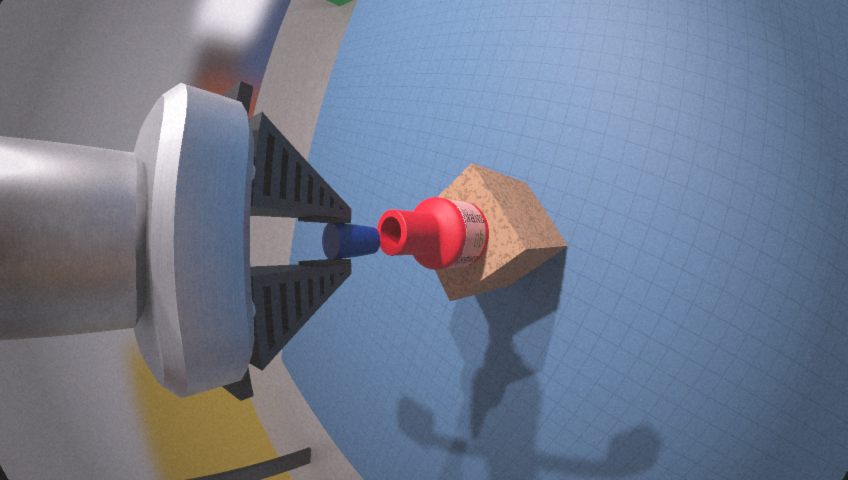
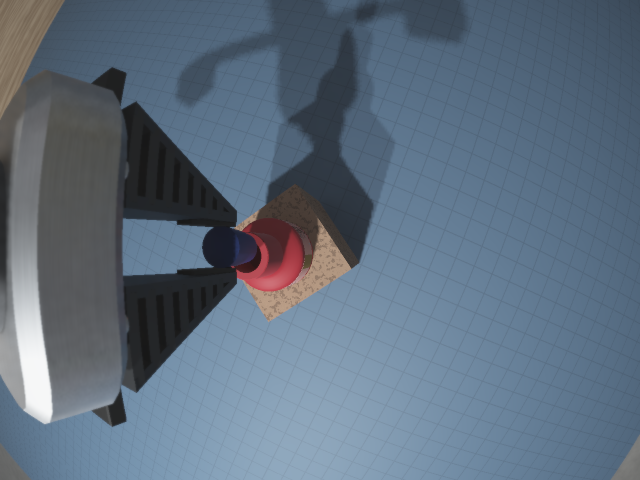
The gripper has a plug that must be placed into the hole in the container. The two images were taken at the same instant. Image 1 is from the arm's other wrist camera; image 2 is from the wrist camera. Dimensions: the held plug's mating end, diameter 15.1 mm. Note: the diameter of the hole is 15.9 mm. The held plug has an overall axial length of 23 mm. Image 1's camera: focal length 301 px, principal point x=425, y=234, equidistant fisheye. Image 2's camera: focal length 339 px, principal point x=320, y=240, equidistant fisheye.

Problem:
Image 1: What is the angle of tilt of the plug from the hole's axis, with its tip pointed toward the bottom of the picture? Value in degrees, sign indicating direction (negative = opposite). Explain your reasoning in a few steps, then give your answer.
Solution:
Tip at x=372, y=240
20 mm back along its center line: x=335, y=241
If it were straight, that would be at x=335, y=240
The difference has a component of 0.7 px toward the bottom of the picture
At about 2.29 px/mm, that's 0.7 / 2.29 = 0.3 mm
Its back end leans asin(0.3 / 20) = 1° that way, so its tip points toward the top of the picture
Final answer: -1

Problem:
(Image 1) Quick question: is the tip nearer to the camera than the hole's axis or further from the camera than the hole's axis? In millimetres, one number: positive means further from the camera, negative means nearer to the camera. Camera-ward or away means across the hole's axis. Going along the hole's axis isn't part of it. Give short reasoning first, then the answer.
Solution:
Image 1: tip at x=372, y=240, hole at x=390, y=232
Image 2: tip at x=243, y=247, hole at x=245, y=256
Let g be the gap along the axis, d the offset away from image 1's camera, and s the offset downward in image 1
s ≈ 3.9 mm
In image 1 it looks 8.6 mm out along the axis: 0.76 g + 0.65 d - 0.01 s = 8.6
In image 2 it looks 0.6 mm out along the axis: 0.39 g - 0.92 d - 0.08 s = 0.6
Solving: g = 9.0 mm, d = 2.8 mm
Final answer: 2.8

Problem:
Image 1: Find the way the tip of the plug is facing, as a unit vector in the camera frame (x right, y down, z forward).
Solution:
[0.68, -0.01, 0.73]

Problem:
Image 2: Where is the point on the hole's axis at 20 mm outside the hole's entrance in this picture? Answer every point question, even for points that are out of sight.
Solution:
x=227, y=257

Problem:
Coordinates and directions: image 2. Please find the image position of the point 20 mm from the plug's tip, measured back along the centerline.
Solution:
x=223, y=247

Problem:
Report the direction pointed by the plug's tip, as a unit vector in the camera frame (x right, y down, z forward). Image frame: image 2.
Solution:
[0.18, 0.04, 0.98]

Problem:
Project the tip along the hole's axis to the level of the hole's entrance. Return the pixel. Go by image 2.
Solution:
x=251, y=247

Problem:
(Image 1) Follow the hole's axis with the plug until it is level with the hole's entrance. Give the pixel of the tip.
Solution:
x=386, y=240
